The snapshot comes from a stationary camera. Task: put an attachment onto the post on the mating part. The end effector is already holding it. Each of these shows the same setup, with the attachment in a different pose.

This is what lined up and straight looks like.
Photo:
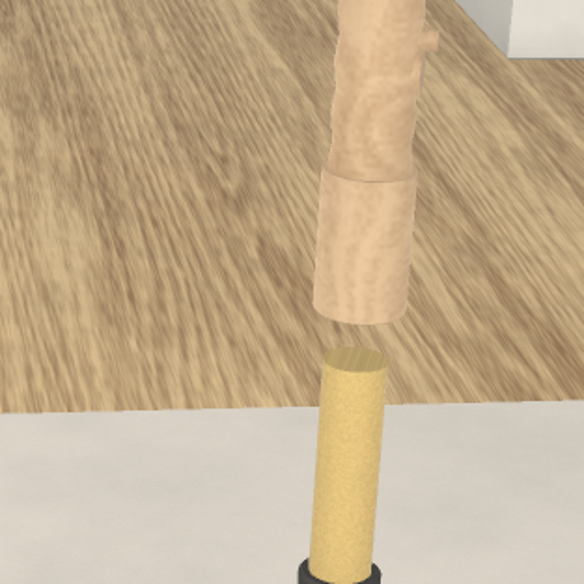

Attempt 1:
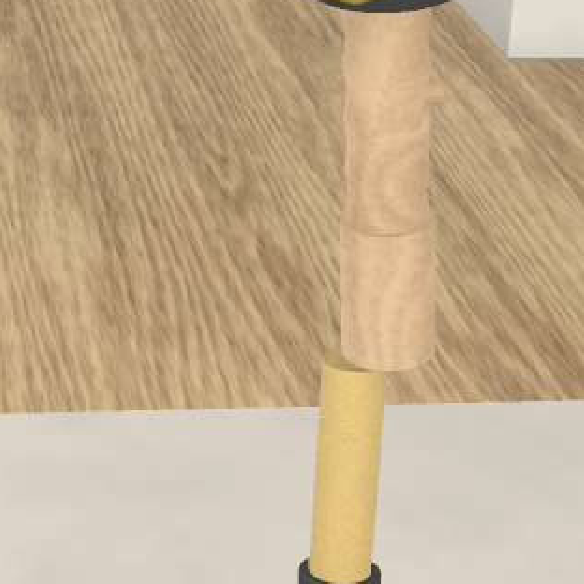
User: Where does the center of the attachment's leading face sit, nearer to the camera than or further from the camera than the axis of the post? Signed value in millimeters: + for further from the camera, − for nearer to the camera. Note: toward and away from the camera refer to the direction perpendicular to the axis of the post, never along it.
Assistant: +0.4
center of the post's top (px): (355, 359)
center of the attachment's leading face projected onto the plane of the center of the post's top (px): (387, 360)

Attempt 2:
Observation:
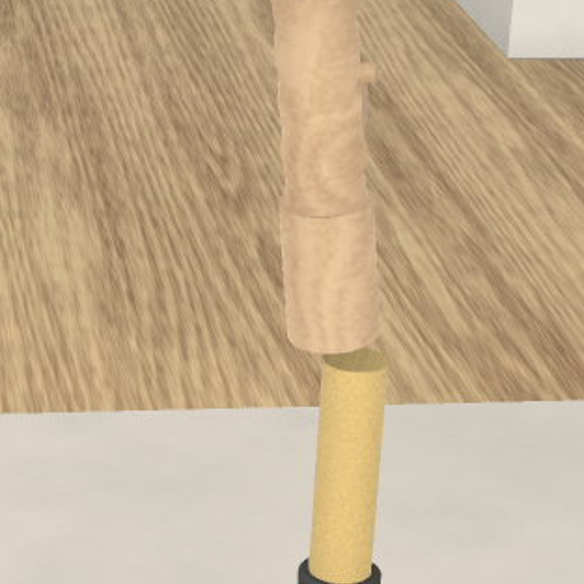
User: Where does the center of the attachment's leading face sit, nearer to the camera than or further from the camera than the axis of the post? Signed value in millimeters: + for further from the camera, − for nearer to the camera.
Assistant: +2.6
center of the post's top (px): (355, 359)
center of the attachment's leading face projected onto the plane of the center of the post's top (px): (332, 351)

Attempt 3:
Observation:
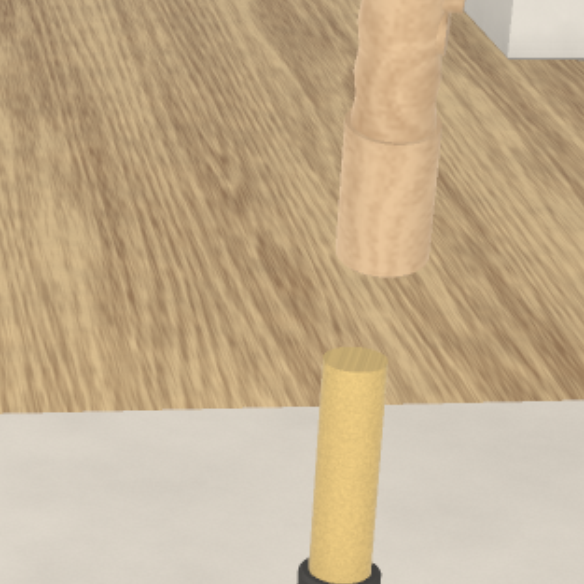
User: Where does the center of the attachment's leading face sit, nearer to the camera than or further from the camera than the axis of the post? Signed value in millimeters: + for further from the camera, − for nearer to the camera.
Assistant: +2.9
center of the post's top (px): (355, 359)
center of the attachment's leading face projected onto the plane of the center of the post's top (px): (374, 353)

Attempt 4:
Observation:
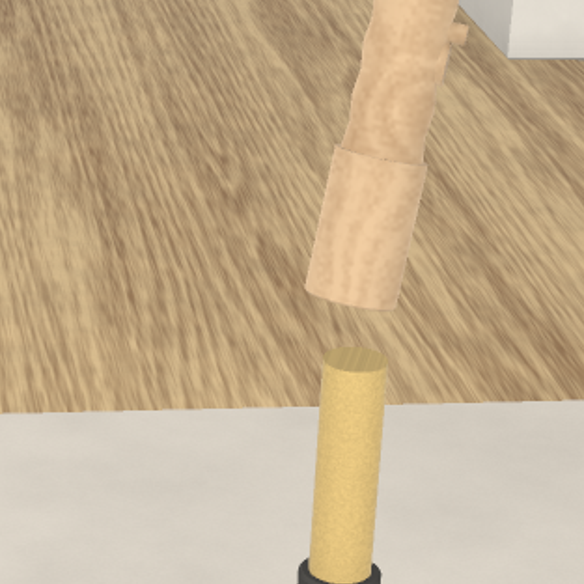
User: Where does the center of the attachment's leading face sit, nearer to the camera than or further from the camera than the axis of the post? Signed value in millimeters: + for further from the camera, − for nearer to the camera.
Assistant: +1.3
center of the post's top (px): (355, 359)
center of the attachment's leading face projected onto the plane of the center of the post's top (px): (345, 355)

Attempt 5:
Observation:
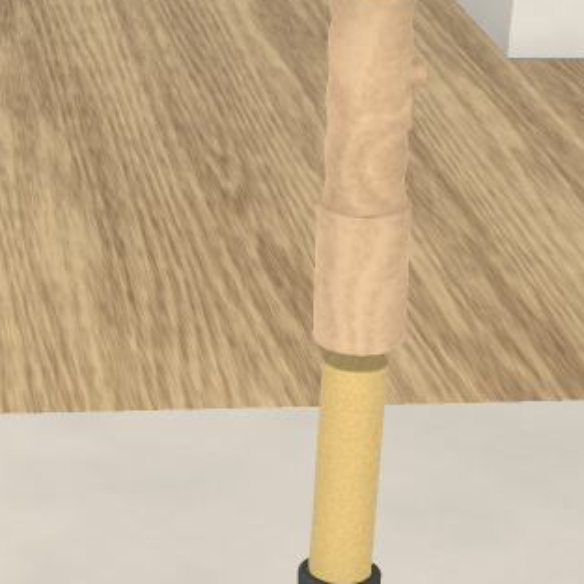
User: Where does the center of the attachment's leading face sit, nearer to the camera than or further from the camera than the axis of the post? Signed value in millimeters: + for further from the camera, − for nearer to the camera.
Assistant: +2.2
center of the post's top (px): (355, 359)
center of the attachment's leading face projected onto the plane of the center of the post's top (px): (357, 353)

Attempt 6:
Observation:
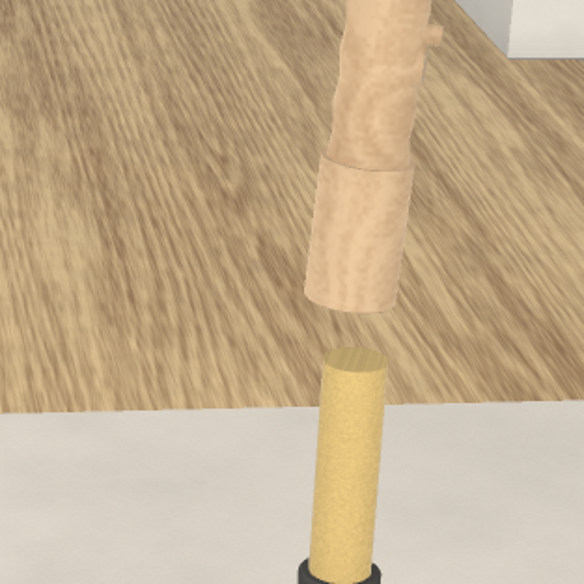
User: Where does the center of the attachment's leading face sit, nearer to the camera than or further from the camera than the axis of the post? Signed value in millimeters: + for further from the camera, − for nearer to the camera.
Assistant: +5.3
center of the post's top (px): (355, 359)
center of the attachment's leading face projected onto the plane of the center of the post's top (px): (346, 345)

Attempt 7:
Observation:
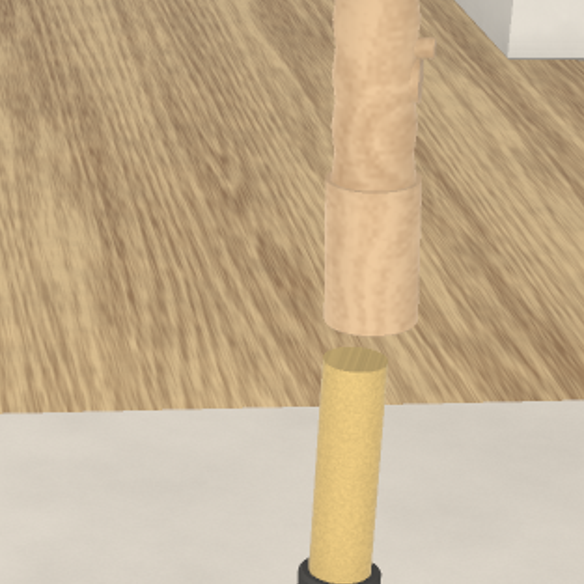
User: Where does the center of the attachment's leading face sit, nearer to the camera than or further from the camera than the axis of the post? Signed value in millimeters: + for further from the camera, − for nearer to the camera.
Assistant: -1.7
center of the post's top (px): (355, 359)
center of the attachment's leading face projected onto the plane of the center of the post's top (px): (367, 364)
